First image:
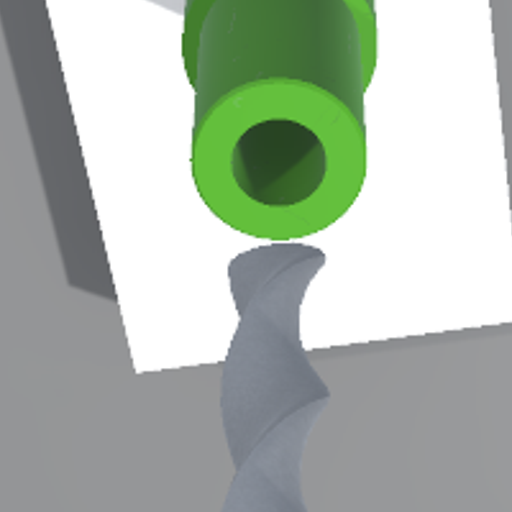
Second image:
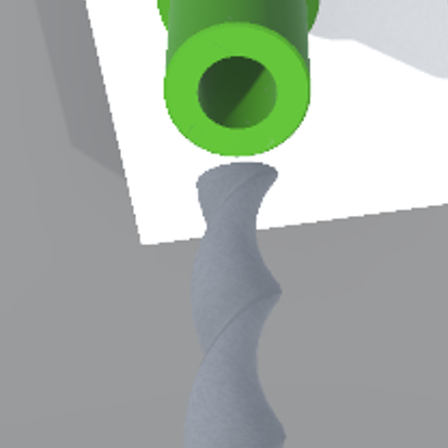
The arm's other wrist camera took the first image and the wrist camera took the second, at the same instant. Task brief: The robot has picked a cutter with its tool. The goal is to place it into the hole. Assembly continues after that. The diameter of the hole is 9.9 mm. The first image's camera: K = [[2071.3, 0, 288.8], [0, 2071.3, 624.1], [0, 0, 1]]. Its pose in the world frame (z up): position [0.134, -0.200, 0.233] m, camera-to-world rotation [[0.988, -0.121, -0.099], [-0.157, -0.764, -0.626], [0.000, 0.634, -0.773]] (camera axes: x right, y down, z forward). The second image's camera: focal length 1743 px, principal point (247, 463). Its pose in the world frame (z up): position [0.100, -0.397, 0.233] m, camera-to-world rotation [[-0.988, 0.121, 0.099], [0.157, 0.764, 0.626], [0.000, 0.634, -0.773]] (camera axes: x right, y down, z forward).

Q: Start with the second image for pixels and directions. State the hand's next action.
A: It's lined up and straight, so slide it straight in.
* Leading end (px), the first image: (276, 263)
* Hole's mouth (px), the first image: (278, 163)
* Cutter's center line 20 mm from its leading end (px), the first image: (275, 376)
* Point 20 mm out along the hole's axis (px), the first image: (278, 259)
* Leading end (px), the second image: (237, 178)
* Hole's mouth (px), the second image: (237, 93)
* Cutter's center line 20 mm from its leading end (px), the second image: (236, 275)
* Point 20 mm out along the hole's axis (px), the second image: (236, 175)
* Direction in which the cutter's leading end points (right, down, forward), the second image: [0.00, -0.63, 0.77]
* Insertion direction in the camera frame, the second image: [0.00, -0.63, 0.77]
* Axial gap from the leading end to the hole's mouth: 2.1 cm
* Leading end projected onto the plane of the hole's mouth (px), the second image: (238, 93)
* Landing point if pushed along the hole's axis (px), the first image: (277, 163)
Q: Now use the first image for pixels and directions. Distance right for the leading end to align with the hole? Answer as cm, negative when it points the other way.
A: 0.0
